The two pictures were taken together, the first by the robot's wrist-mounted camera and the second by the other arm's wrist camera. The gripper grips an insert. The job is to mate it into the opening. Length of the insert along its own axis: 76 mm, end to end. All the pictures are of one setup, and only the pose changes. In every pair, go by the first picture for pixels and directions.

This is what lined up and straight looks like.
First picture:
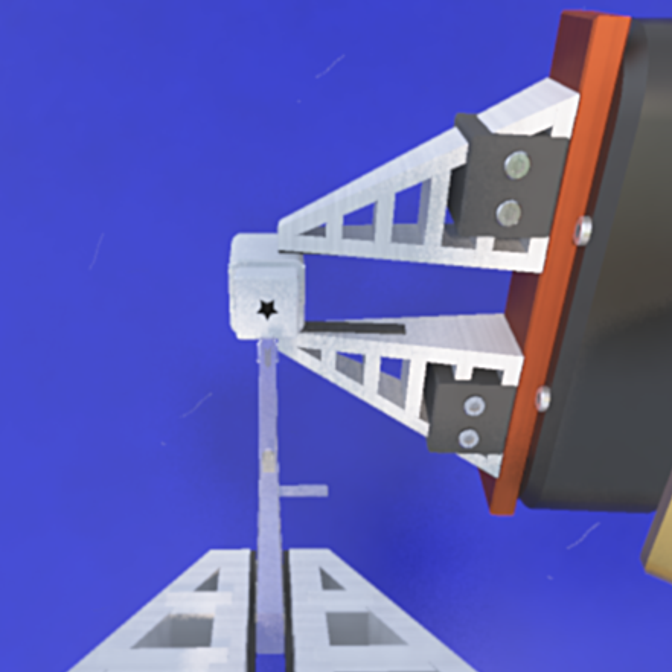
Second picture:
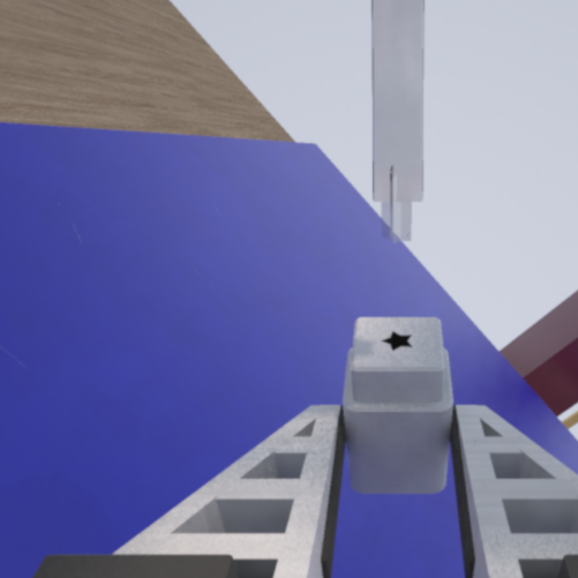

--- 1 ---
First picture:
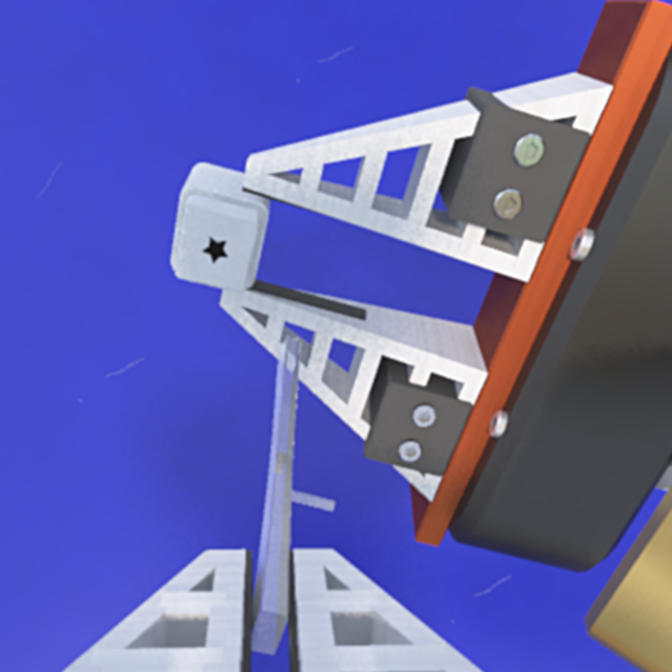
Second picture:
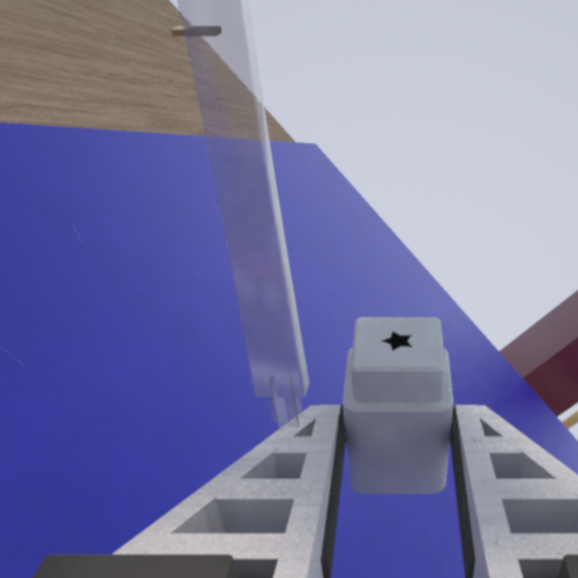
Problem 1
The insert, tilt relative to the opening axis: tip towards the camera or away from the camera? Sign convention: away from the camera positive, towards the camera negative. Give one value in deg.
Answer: 0

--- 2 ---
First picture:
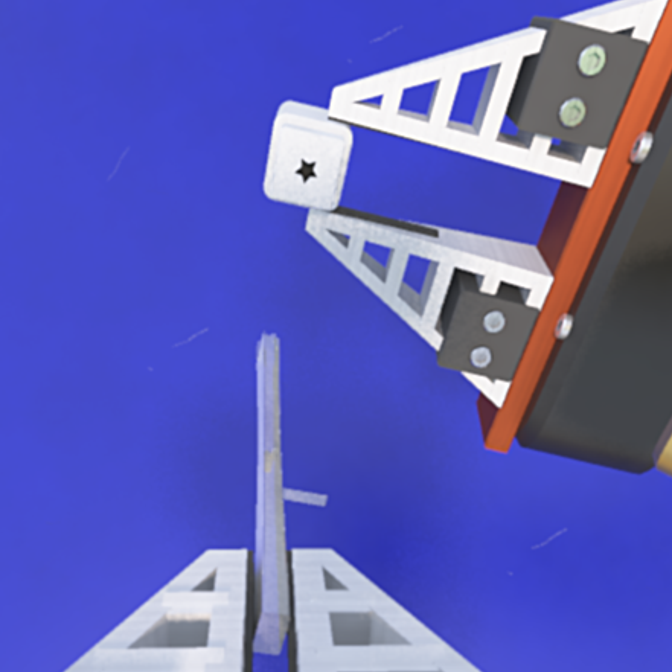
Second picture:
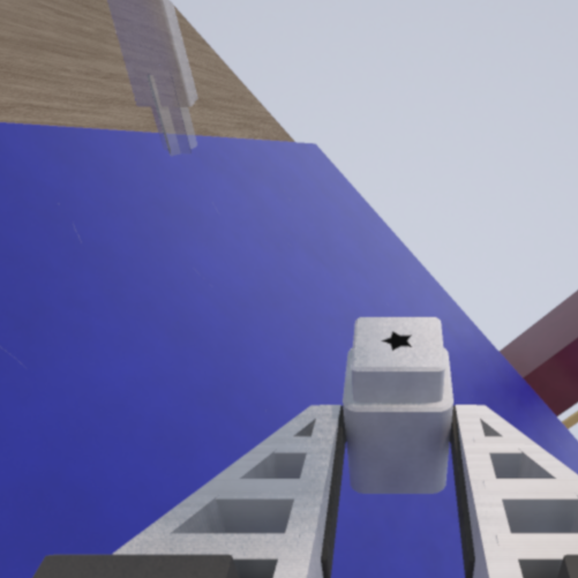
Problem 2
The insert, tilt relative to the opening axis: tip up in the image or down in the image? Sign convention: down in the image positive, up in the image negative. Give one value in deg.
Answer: -1

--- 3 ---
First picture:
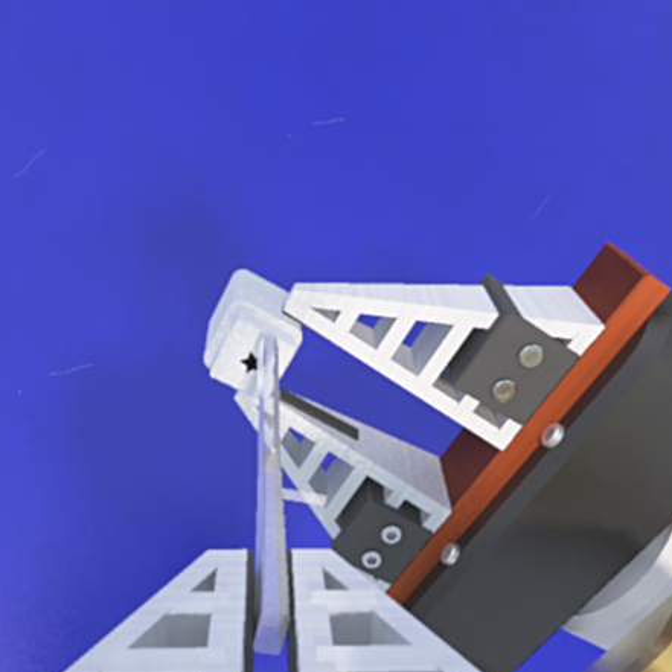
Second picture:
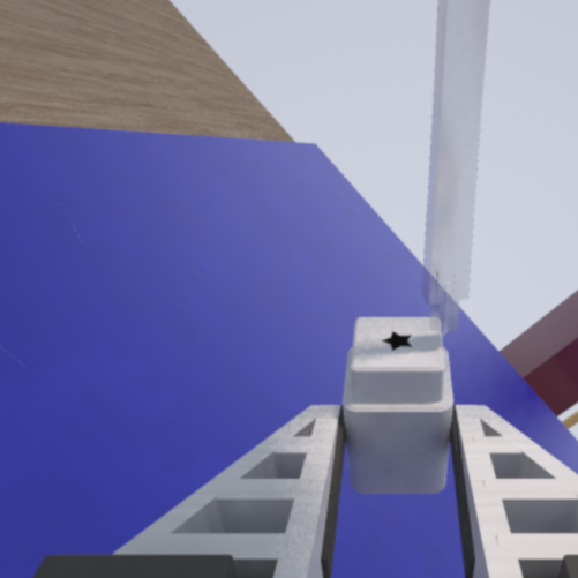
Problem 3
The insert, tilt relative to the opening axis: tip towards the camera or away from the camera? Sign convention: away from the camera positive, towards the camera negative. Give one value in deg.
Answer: 0

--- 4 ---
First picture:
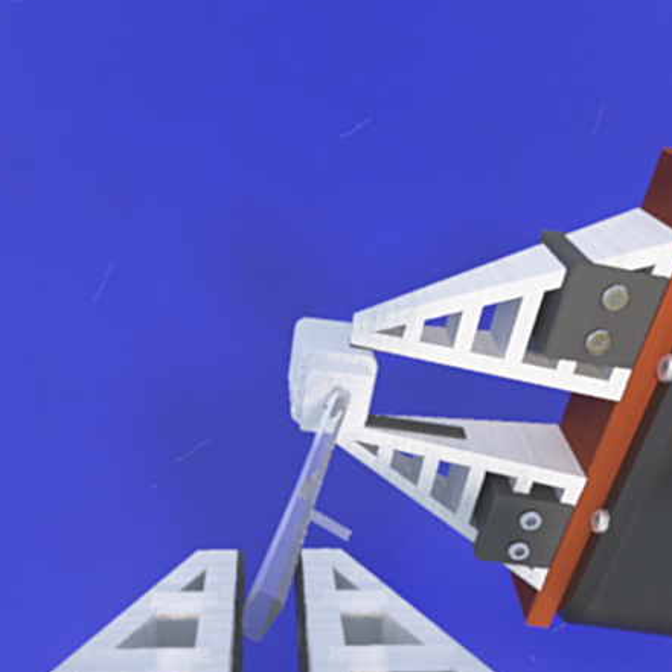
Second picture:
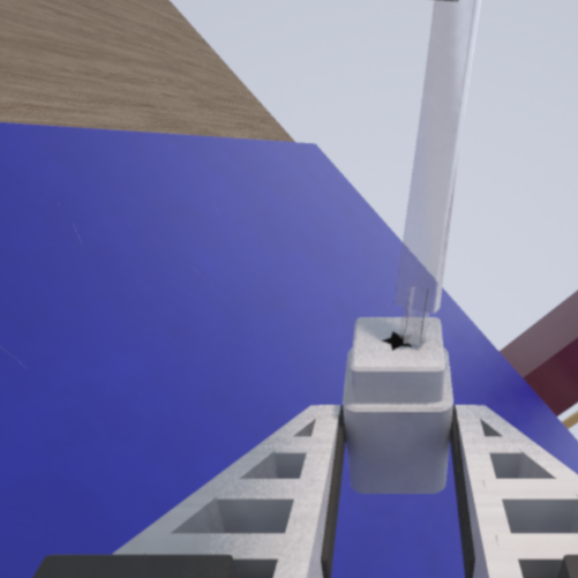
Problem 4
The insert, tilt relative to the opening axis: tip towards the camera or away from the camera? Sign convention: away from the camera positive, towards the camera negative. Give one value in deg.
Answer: 10

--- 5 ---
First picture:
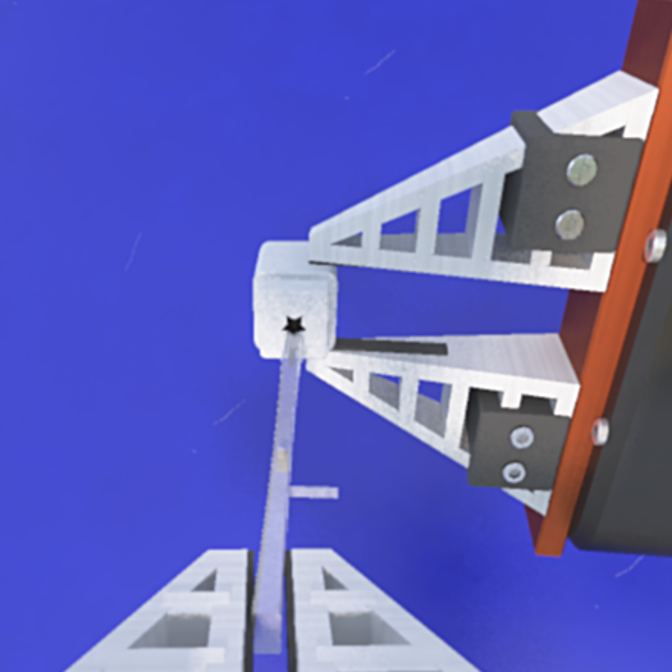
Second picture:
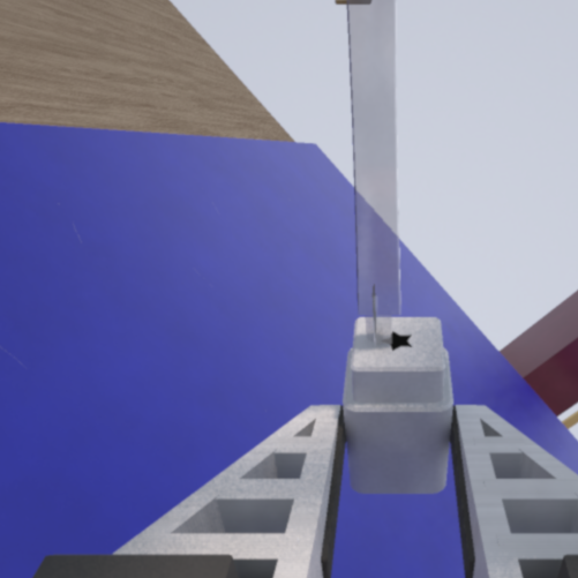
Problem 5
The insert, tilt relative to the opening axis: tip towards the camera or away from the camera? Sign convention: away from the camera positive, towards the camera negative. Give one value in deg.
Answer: 0
